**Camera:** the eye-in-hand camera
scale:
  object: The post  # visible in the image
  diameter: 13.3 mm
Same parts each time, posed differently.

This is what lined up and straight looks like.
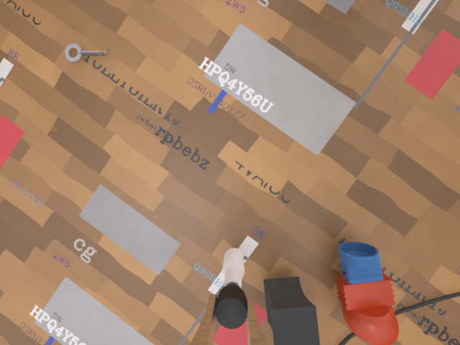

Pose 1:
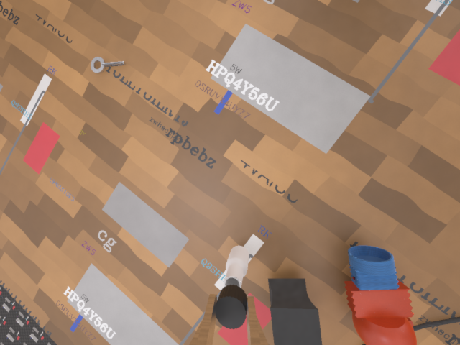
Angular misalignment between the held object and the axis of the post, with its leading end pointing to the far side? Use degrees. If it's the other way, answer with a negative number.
2.6
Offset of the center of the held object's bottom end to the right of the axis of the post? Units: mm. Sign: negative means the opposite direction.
2.7
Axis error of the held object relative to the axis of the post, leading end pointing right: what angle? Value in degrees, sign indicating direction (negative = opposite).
1.1
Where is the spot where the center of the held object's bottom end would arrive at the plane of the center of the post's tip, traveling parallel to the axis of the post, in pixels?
(235,287)
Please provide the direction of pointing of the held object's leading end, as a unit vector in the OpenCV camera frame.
[0.18, 0.03, 0.98]
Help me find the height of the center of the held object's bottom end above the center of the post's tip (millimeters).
11.6 mm

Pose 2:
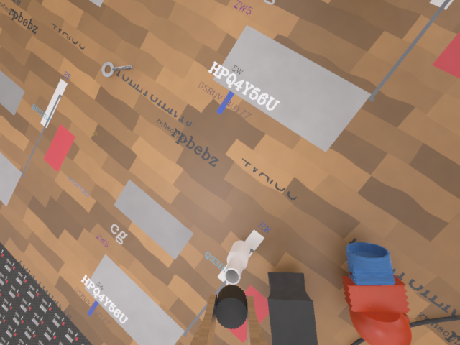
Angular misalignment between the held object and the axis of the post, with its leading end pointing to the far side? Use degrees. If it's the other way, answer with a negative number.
3.8
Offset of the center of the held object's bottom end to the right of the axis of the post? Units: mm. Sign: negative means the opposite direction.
4.6
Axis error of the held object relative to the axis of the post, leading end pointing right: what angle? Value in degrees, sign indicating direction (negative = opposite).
-9.1
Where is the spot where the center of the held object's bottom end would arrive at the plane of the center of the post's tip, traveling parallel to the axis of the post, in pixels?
(237,279)
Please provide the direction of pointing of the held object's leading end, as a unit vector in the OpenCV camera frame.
[0.05, -0.01, 1.00]
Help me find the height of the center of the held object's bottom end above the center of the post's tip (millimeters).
19.8 mm

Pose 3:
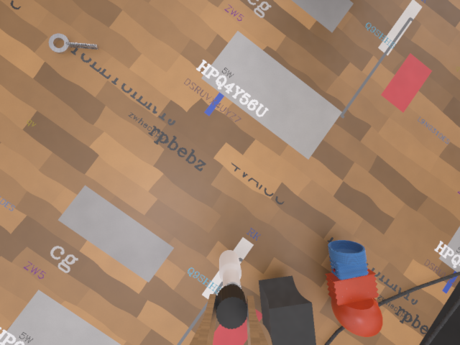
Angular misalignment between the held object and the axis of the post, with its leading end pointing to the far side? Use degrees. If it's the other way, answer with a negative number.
0.0
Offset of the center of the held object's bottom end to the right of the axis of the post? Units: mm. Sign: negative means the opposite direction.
-1.7
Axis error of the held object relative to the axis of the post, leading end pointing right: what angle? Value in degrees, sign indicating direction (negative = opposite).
0.0
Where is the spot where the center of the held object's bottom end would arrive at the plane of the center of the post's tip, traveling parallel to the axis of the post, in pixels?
(230,291)
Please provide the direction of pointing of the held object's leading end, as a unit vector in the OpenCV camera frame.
[-0.06, 0.01, 1.00]
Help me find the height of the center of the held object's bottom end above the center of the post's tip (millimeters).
7.6 mm

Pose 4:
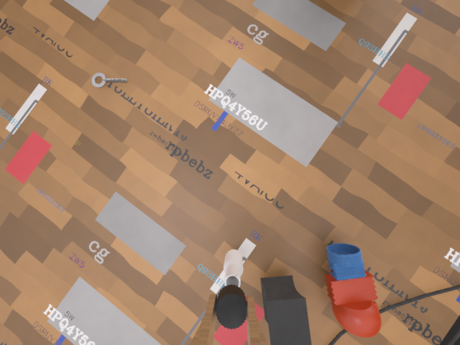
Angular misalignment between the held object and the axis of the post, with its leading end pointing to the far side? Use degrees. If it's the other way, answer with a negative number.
6.5
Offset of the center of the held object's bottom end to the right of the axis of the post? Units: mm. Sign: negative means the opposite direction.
0.0
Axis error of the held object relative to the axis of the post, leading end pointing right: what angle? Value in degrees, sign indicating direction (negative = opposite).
-2.2
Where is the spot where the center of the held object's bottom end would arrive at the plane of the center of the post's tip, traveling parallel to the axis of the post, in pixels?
(232,277)
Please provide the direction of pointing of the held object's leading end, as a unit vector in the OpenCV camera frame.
[0.00, 0.16, 0.99]
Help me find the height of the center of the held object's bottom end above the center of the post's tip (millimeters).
27.2 mm

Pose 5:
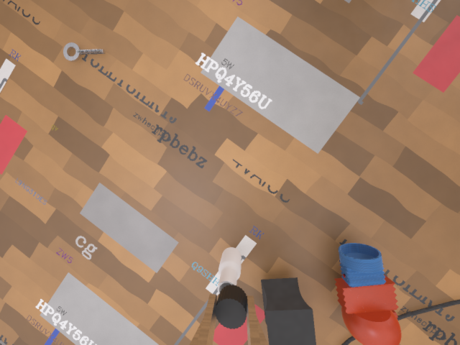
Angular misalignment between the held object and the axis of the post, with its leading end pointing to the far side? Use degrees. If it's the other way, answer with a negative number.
-2.0
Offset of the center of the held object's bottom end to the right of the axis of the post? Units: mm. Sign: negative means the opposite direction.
4.8
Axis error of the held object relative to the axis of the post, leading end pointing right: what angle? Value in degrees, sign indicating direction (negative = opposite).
3.1
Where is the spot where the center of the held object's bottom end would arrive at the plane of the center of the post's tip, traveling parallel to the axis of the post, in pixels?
(233,291)
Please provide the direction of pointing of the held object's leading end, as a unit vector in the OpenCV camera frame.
[0.14, -0.06, 0.99]
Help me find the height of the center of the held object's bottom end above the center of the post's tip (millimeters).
6.7 mm
